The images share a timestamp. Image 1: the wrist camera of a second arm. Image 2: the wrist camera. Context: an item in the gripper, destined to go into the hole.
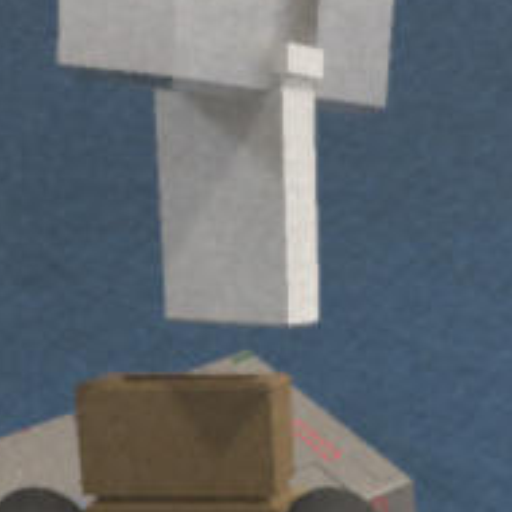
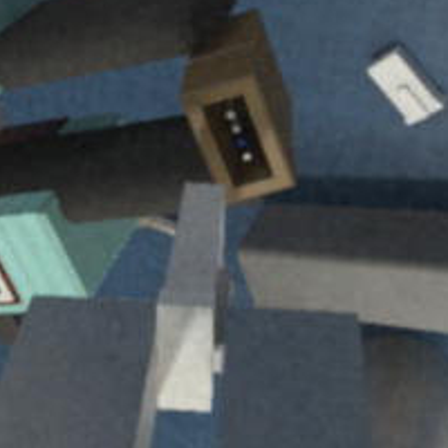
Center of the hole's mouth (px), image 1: (185, 378)
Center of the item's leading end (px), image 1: (242, 322)
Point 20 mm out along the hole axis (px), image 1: (169, 124)
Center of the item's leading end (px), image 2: (204, 222)
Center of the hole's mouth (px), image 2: (238, 142)
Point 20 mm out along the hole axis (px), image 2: (228, 250)
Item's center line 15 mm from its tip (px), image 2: (190, 318)
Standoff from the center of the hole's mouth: 5 mm
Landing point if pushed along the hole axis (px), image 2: (208, 198)
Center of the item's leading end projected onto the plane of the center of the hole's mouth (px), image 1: (245, 385)

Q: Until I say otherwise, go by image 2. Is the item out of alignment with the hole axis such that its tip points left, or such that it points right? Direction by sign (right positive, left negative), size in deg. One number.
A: 0

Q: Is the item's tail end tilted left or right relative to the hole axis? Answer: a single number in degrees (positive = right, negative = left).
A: 0

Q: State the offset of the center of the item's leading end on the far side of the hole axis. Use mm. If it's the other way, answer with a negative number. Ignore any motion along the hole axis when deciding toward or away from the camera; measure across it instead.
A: 8

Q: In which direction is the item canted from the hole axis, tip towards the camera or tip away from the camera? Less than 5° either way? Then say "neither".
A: neither

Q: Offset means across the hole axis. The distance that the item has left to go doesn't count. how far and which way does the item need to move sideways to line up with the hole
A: 3 mm right

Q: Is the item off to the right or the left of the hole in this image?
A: The left

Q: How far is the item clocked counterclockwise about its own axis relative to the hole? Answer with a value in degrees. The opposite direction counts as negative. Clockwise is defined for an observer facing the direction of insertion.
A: -21

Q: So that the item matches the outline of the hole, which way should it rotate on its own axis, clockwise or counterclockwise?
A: Counterclockwise
